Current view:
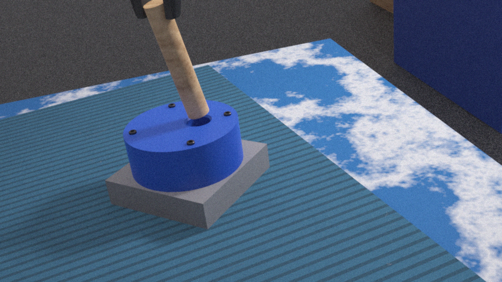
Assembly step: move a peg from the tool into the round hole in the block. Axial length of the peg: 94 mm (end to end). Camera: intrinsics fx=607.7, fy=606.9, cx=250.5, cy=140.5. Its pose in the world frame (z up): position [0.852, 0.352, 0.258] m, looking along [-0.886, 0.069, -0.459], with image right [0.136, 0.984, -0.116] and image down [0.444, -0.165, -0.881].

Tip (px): (198, 112)
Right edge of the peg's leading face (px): (209, 109)
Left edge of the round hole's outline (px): (186, 122)
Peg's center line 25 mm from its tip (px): (187, 85)
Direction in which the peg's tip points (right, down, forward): [0.28, 0.81, 0.52]
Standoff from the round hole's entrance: 5.4 mm
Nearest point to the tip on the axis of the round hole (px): (197, 114)
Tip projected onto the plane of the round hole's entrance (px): (199, 119)
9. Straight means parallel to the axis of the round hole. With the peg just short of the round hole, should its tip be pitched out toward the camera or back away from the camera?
Out toward the camera
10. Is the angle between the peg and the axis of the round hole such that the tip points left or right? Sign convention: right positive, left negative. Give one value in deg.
10.5
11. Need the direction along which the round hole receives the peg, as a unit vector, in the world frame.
[0.00, 0.00, -1.00]
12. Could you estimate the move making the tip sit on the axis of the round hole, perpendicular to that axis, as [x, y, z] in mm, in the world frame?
[1.9, -1.3, 0.0]
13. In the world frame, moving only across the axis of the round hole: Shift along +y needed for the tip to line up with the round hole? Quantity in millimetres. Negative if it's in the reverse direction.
-1.3
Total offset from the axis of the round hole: 2.3 mm
